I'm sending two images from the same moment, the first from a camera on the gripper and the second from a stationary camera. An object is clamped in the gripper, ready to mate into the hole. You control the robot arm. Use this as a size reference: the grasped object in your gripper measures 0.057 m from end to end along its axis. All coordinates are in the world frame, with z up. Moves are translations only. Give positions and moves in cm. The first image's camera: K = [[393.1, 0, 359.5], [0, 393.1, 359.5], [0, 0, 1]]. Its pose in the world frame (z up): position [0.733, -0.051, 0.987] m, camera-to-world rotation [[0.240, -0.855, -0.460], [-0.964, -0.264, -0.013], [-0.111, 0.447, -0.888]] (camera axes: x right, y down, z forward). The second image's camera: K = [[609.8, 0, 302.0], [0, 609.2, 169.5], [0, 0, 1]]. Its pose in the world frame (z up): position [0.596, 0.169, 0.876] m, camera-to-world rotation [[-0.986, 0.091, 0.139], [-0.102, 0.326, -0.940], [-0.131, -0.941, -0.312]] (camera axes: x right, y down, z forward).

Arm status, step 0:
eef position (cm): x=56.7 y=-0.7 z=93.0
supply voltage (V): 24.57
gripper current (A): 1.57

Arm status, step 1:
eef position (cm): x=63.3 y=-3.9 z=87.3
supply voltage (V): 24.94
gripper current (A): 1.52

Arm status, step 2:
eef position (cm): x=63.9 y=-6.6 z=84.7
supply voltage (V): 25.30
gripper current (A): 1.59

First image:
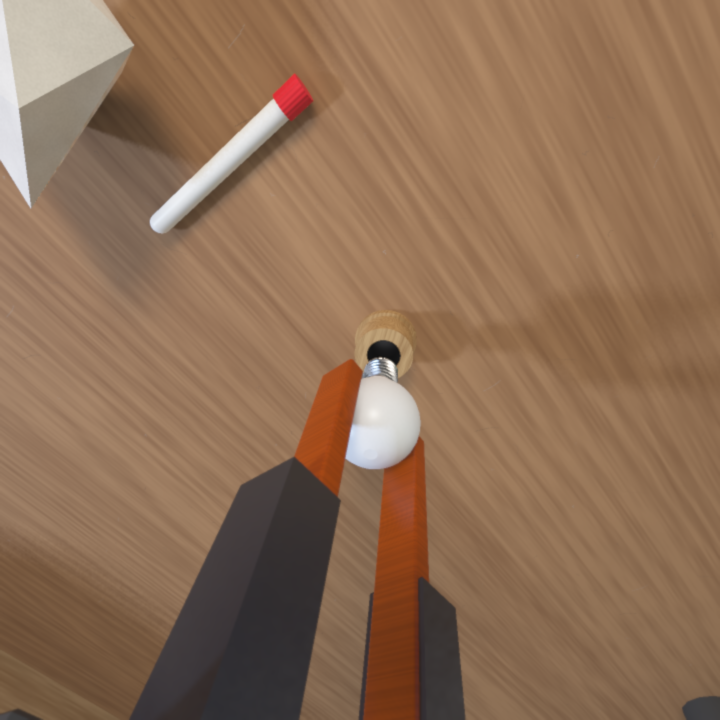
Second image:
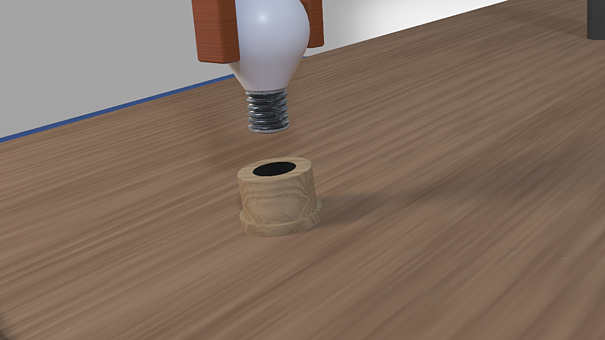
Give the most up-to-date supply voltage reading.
25.30 V

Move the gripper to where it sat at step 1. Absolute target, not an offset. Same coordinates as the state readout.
x=63.3 y=-3.9 z=87.3
